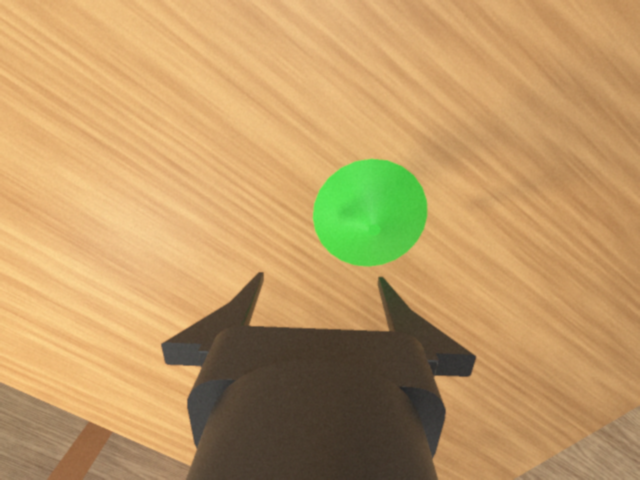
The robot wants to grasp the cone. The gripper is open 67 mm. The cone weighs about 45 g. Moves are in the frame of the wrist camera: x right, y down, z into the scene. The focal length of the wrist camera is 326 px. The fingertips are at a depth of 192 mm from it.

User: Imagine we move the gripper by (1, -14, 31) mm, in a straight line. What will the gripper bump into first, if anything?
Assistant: Nothing

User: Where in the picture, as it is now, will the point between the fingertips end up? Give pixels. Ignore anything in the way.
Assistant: (321, 252)

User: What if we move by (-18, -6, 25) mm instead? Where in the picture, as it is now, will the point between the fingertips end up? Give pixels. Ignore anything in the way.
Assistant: (294, 265)

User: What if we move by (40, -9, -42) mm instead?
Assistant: (408, 268)
